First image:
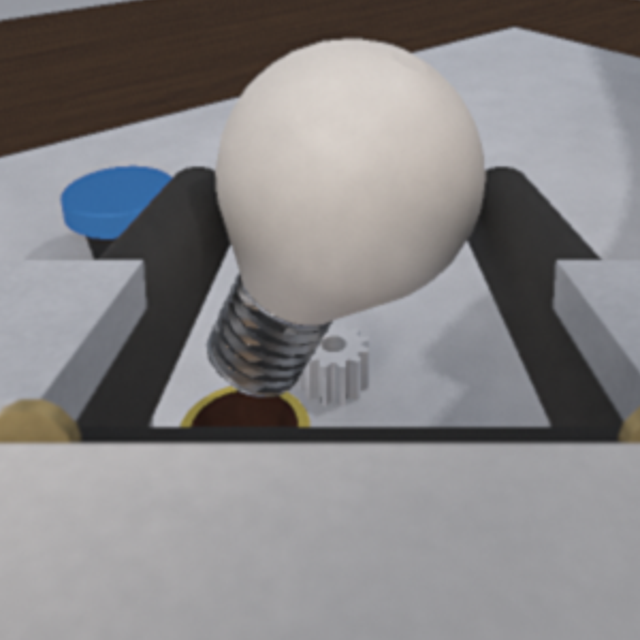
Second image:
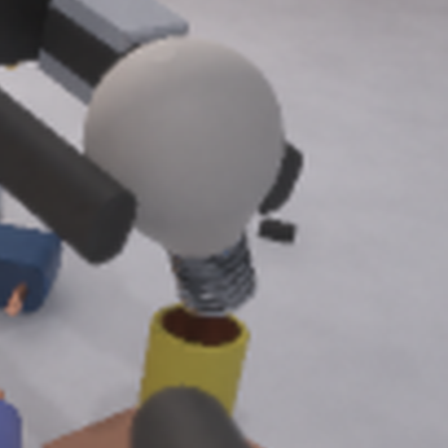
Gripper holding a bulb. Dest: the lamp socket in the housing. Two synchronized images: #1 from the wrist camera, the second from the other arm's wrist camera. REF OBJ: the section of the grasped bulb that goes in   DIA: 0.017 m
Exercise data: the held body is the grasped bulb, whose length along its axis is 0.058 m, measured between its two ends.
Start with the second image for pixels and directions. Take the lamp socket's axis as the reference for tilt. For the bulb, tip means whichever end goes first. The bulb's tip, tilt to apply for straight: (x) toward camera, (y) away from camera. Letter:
x
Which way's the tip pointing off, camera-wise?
Away from the camera.
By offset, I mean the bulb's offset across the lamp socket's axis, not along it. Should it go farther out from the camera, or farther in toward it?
Farther out from the camera, 3.8 mm.
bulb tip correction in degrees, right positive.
-18
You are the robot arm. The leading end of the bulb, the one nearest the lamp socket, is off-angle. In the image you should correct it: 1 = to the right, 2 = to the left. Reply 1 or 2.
2
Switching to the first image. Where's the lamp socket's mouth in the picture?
[244, 426]
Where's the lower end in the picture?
[253, 358]
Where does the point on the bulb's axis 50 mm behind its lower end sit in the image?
[383, 110]
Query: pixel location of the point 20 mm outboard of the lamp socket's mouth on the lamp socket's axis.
[237, 328]
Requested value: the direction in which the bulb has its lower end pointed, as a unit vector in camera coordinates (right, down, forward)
[-0.41, 0.80, 0.44]
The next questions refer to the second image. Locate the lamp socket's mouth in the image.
[200, 325]
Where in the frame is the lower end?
[218, 292]
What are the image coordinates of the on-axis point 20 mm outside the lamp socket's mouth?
[216, 243]
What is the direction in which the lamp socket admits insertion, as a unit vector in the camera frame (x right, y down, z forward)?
[-0.08, 0.86, 0.51]
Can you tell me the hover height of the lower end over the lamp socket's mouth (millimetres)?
10.7 mm
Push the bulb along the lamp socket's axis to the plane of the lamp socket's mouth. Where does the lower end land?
[209, 335]
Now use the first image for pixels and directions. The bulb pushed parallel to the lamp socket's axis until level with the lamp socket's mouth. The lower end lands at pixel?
[256, 408]
